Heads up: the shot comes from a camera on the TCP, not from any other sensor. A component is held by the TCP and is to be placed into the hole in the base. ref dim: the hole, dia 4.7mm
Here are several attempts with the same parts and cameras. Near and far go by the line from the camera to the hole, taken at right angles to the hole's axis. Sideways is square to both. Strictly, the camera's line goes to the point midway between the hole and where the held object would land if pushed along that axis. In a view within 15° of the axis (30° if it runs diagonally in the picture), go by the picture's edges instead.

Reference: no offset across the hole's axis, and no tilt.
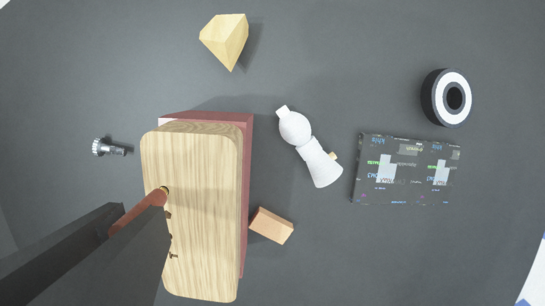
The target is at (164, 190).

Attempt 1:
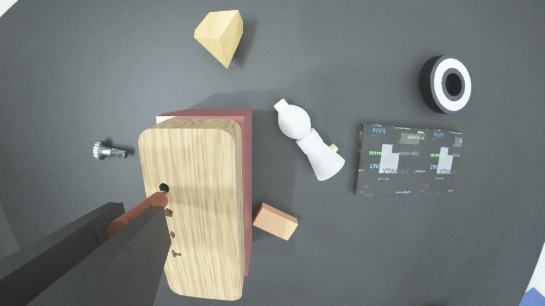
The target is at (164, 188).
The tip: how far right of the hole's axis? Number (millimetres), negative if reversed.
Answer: 2.1
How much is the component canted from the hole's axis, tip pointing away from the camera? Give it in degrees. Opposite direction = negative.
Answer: 3.3
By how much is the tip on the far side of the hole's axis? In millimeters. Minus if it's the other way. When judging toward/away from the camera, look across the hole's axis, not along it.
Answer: 2.3
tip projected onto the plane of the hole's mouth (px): (165, 194)
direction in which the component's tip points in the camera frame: [0.00, -0.22, 0.97]
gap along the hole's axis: 0.3 mm

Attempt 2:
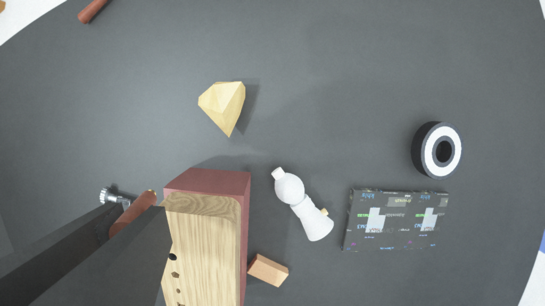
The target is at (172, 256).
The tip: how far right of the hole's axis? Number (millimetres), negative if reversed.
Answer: -24.8
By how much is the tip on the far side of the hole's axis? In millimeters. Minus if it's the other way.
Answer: -23.6
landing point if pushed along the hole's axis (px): (152, 192)
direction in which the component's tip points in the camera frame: [-0.20, -0.24, 0.95]
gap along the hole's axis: 1.2 mm

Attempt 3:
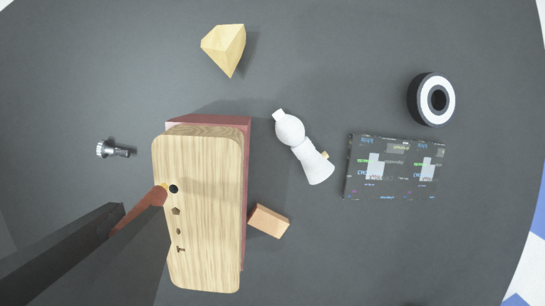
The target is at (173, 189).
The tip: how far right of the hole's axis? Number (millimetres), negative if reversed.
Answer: -3.9
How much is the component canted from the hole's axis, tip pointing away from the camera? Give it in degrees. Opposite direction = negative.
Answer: -6.1
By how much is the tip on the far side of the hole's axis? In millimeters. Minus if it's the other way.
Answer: -4.5
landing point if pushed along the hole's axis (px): (171, 177)
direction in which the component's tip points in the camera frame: [0.02, -0.39, 0.92]
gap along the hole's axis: 10.1 mm

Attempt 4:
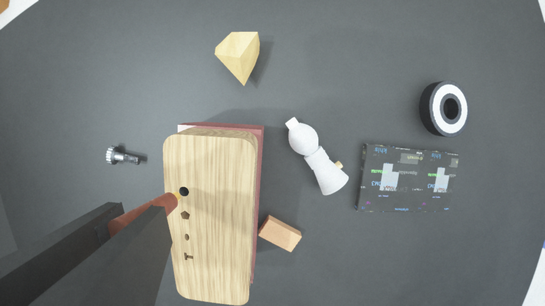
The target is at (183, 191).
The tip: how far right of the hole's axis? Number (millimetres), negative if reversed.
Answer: -0.4
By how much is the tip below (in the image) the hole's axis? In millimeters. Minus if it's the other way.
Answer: -1.0
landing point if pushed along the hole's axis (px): (182, 189)
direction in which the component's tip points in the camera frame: [0.19, -0.22, 0.96]
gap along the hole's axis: 7.9 mm

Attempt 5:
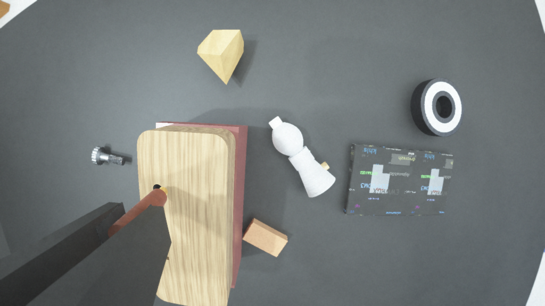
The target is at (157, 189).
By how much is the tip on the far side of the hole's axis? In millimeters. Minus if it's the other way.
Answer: -3.3
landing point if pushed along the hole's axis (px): (165, 189)
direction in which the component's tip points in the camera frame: [0.00, -0.30, 0.95]
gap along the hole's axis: 2.4 mm

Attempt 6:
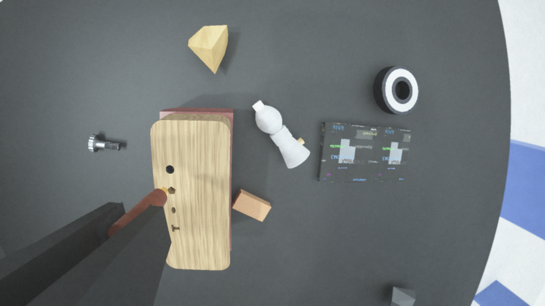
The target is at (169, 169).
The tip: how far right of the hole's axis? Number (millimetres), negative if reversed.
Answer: 3.0
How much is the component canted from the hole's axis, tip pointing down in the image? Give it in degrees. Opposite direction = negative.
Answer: -0.6
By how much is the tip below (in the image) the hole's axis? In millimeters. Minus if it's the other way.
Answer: 0.3
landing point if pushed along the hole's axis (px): (175, 169)
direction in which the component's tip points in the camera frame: [0.00, -0.31, 0.95]
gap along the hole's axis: 25.2 mm

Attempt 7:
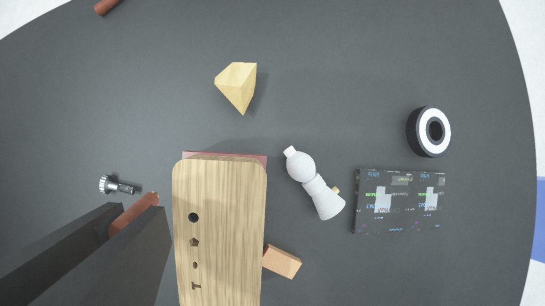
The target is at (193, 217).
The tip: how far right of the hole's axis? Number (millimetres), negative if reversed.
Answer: -16.7
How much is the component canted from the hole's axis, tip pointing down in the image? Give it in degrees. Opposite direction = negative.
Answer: -7.4
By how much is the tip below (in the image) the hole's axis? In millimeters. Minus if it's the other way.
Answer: -10.0
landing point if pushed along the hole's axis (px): (155, 194)
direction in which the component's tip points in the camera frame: [-0.16, -0.20, 0.97]
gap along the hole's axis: 1.9 mm
